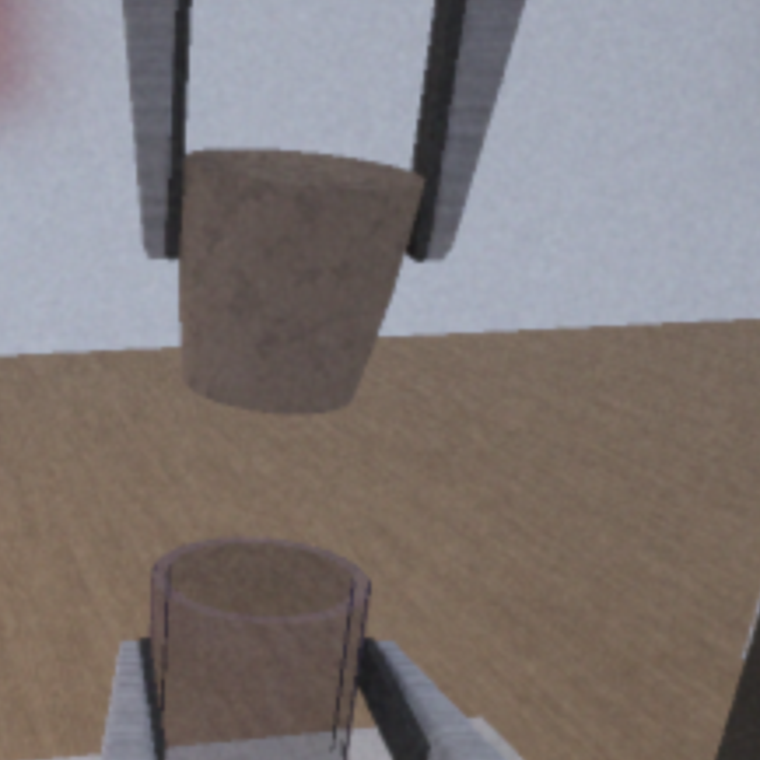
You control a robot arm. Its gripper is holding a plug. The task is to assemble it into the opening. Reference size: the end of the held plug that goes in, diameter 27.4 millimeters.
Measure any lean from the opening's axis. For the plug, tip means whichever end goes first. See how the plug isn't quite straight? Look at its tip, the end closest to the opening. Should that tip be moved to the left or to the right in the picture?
Right
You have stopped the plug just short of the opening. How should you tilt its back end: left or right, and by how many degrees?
Left, 4.6°
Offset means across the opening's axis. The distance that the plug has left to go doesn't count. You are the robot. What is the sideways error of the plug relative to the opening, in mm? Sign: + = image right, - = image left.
-1.3 mm
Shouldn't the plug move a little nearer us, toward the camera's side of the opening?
No
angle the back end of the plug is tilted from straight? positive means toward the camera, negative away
+4.3°
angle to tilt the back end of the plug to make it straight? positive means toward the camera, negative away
-4.3°
